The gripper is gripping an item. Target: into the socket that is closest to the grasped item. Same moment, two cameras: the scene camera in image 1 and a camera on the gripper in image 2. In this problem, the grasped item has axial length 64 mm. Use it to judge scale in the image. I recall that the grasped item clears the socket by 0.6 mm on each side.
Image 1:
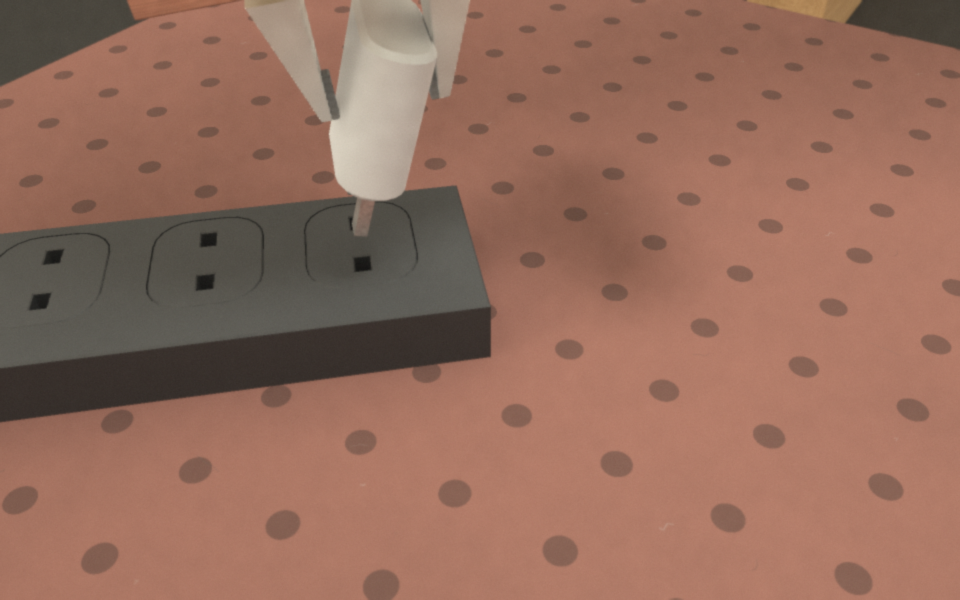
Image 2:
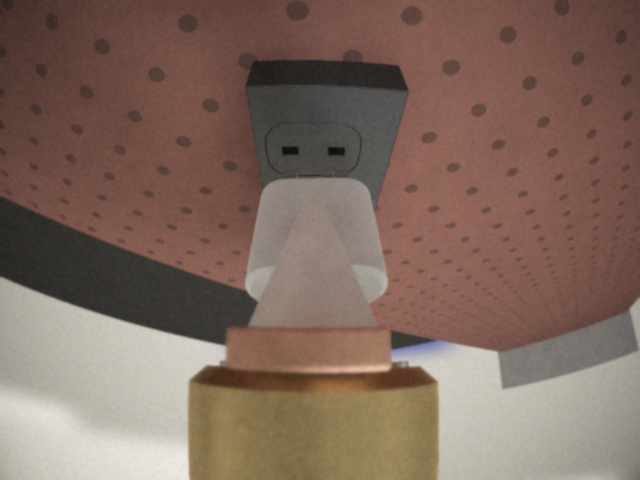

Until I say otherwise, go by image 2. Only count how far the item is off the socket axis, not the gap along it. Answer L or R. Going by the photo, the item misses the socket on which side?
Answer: R
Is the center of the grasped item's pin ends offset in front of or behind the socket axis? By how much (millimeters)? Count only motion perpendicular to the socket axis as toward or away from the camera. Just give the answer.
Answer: 0 mm
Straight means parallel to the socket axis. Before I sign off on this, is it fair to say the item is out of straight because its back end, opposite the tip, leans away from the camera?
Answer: No
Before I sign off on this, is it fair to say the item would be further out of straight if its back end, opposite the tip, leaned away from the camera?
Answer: No
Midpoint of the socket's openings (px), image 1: [360, 242]
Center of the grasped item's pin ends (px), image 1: [355, 210]
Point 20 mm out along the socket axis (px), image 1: [353, 192]
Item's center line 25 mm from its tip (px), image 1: [369, 142]
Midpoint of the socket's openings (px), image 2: [313, 151]
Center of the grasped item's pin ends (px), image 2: [315, 173]
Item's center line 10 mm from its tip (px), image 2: [315, 185]
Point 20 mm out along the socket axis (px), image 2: [312, 183]
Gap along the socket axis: 14 mm
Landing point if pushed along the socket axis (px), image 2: [315, 151]
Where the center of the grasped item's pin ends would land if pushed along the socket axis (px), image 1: [359, 244]
